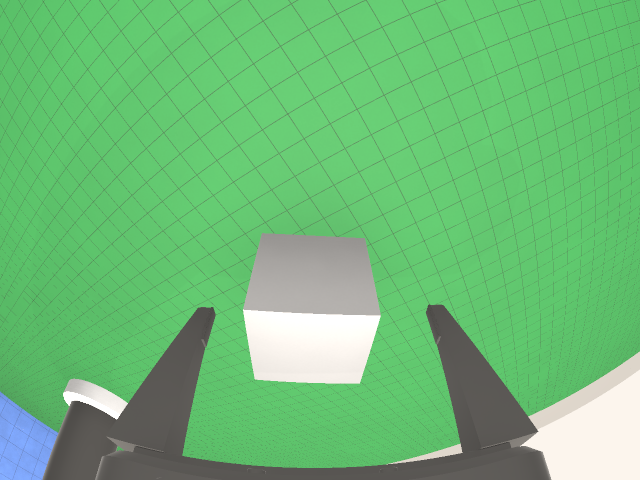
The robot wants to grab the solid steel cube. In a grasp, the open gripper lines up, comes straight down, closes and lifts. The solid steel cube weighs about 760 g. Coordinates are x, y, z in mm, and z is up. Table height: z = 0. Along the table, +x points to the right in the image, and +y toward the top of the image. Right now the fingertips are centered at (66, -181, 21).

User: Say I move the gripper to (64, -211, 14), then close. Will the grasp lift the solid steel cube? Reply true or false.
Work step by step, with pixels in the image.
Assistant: Open fingertips: (226, 339) and (408, 338)
Their height above the table: 14 mm
Way in: clear.
Between the pads: nothing. They close 7 mm to the side of it.
Answer: false

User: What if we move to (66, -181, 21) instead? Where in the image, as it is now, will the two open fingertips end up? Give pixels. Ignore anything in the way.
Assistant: (214, 310) and (426, 308)

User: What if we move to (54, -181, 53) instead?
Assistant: (170, 366) and (417, 369)

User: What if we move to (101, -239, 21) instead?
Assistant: (296, 378) and (457, 368)
